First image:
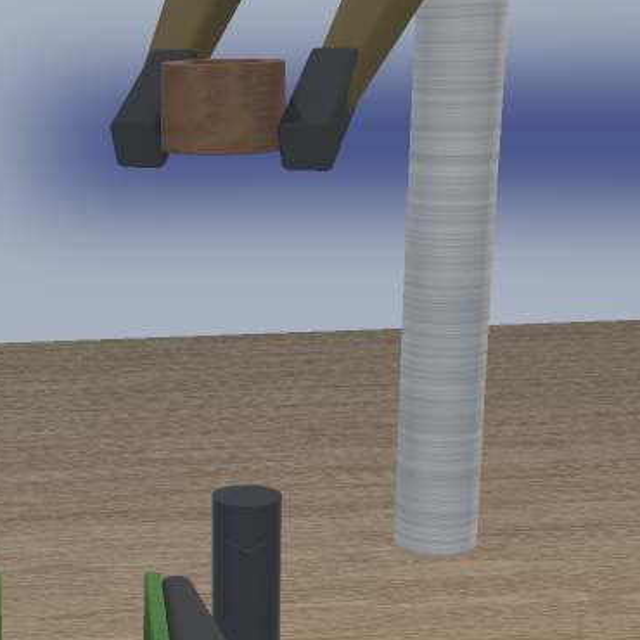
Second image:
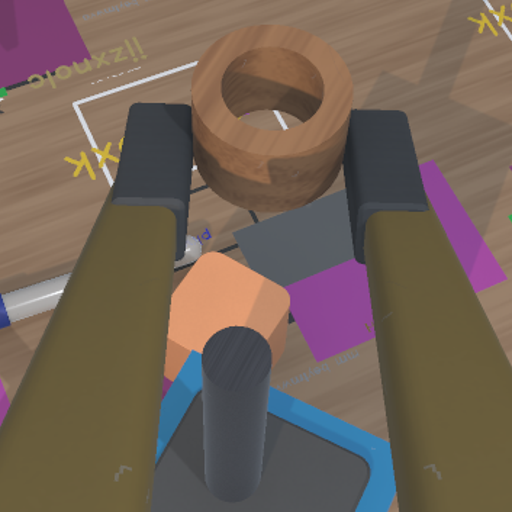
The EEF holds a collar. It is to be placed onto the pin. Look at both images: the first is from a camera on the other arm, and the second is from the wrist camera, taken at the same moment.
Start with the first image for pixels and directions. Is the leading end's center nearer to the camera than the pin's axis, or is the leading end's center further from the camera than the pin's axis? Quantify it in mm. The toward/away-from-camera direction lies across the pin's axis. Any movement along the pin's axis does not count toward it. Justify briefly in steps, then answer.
The first image: leading end at (222, 149), pin at (246, 495)
The second image: leading end at (268, 149), pin at (237, 358)
Let g be the gap along the axis, d the offset away from the first image's camera, and s the offset to the right in the first image
s ≈ -4.0 mm
In the first image it looks 52.1 mm out along the axis: 0.95 g + 0.31 d = 52.1
In the second image it looks 25.5 mm out along the axis: 0.39 g - 0.88 d - 0.27 s = 25.5
Solving: g = 55.8 mm, d = -3.0 mm
Final answer: 3.0 mm nearer
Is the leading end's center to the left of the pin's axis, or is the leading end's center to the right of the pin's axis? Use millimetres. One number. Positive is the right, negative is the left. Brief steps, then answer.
Leading end at (222, 149), pin at (246, 495)
Gap along the axis ≈ 55.8 mm
Pushed straight on, it lands at (221, 500)
Its miss has a component of 25.0 px to the left
Scale that way ≈ 6.22 px/mm
Offset = 25.0 / 6.22 = 4.0 mm
Final answer: -4.0
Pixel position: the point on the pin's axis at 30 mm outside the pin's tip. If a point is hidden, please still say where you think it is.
(248, 313)
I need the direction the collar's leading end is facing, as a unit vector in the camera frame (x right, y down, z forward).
[0.03, 0.96, 0.29]
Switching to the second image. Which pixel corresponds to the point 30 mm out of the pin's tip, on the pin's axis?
(239, 272)
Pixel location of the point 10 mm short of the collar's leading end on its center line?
(272, 101)
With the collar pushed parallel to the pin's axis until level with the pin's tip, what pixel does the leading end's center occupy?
(256, 336)
